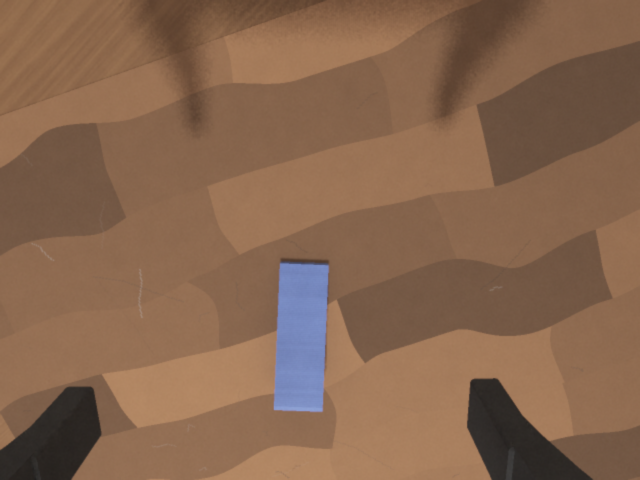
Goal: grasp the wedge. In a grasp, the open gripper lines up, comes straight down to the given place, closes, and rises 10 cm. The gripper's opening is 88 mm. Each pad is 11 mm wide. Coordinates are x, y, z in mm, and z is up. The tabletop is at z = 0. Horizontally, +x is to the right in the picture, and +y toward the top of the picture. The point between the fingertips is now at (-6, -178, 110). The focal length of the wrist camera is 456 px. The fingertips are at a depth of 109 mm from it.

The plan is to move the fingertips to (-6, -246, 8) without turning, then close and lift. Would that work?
Yes

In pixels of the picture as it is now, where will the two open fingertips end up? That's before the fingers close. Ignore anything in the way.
(212, 399) and (390, 396)
